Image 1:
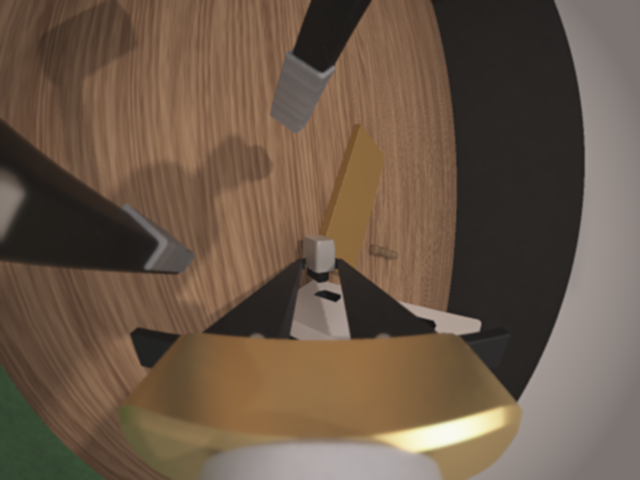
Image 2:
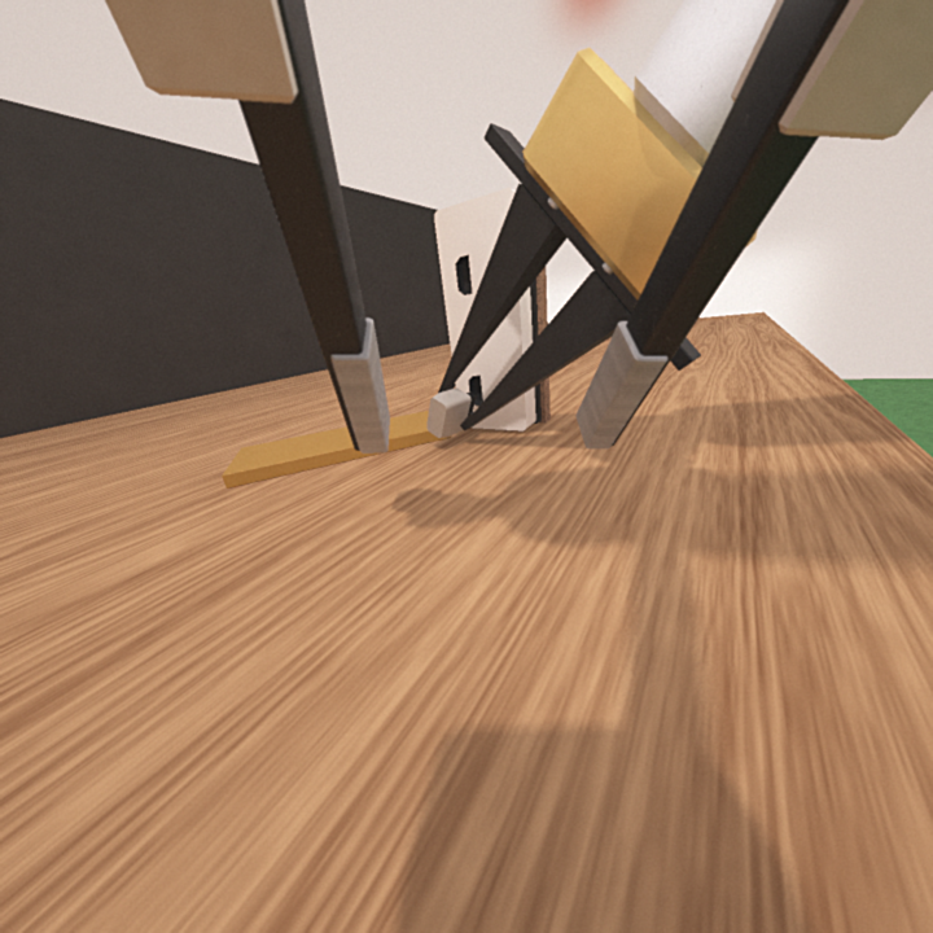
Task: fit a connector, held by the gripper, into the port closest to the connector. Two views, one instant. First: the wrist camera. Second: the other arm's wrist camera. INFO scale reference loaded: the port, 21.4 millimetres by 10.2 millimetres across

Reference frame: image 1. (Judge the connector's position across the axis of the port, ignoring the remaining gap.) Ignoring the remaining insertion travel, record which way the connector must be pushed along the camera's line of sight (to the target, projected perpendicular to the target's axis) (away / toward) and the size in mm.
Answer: Toward, 4.3 mm

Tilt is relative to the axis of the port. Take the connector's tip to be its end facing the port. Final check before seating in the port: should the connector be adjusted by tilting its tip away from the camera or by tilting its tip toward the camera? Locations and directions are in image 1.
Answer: It should be adjusted by tilting its tip 8° away from the camera.

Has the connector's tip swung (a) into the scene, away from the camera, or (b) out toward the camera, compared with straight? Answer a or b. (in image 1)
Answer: b

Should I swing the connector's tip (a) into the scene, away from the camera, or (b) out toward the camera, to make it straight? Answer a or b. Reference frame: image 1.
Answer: a

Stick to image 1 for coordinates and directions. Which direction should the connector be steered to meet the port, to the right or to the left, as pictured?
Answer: It should be steered to the right.

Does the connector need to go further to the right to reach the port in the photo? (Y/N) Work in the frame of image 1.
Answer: Y

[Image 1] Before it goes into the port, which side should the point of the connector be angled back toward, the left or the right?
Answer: It should be angled back toward the right.

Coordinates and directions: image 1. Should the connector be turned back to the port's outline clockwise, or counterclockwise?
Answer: counterclockwise
